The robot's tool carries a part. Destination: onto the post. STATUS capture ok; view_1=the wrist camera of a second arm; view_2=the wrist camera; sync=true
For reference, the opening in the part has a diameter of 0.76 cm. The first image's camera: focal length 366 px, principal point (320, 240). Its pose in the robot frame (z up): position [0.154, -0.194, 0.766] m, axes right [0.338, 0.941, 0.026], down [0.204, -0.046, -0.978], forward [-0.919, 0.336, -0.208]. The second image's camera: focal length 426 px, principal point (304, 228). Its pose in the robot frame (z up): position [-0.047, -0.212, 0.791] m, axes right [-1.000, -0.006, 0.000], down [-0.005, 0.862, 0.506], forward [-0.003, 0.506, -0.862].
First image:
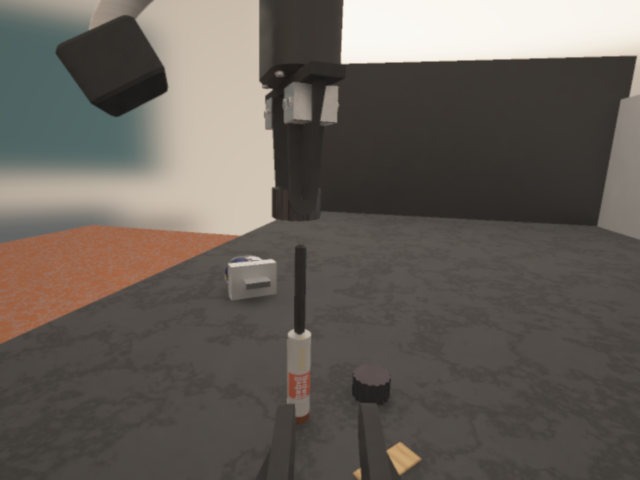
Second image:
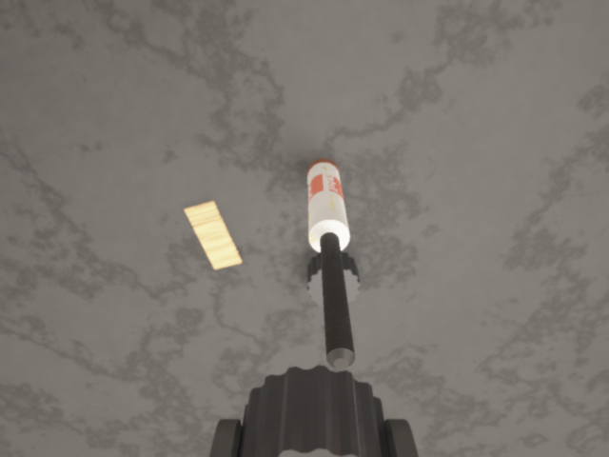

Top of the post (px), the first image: (300, 244)
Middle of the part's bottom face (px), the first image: (295, 217)
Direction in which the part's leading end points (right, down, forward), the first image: [-0.04, 0.97, 0.23]
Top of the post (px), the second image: (341, 363)
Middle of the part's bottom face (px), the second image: (313, 412)
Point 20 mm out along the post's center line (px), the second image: (348, 438)
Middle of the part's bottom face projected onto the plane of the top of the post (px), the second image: (312, 347)
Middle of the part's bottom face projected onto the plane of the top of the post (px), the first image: (295, 247)
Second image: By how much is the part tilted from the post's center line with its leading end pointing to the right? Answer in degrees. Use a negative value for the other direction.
1
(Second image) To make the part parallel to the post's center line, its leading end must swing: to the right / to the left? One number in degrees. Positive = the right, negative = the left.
-1
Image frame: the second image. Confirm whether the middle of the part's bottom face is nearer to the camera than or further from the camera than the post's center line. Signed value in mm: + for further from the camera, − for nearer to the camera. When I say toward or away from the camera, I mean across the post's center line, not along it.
-6.0
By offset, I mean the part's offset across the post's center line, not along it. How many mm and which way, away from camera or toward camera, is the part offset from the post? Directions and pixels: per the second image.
6.0 mm toward the camera.
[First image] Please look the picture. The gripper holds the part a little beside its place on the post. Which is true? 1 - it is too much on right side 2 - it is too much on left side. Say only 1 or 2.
2
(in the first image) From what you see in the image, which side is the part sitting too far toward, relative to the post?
The left
